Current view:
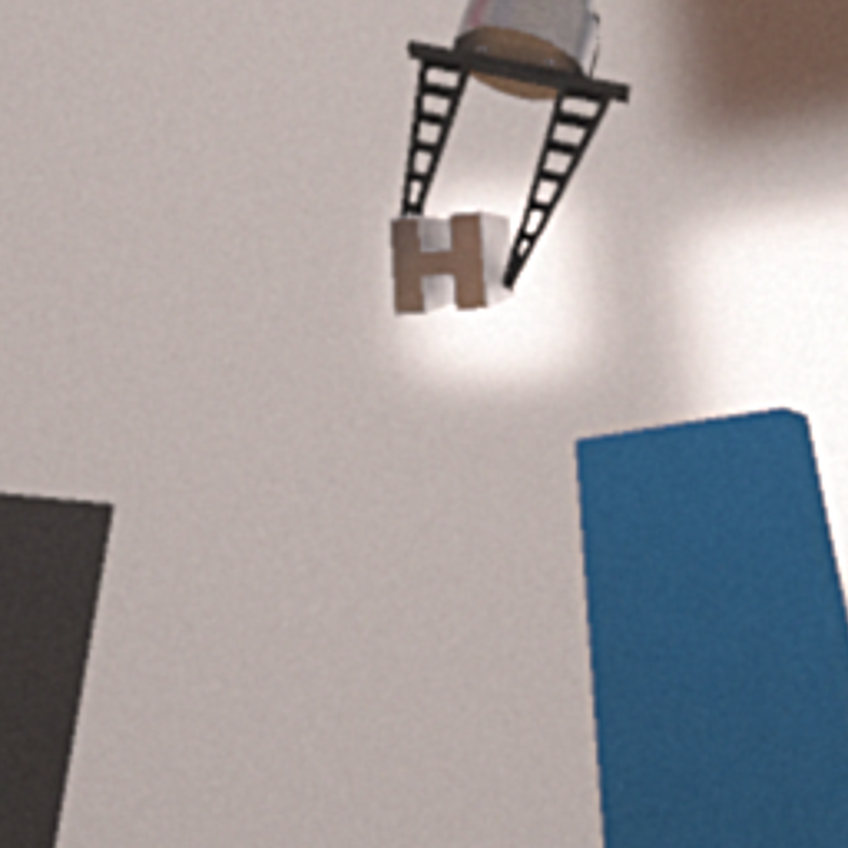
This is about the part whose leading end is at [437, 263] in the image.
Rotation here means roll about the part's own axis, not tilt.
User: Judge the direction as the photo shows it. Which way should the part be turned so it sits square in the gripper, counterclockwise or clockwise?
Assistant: Clockwise
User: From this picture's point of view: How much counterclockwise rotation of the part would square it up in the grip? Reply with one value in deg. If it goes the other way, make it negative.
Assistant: -18
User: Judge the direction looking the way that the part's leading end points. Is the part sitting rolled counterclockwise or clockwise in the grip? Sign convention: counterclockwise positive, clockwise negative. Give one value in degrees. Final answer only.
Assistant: -18
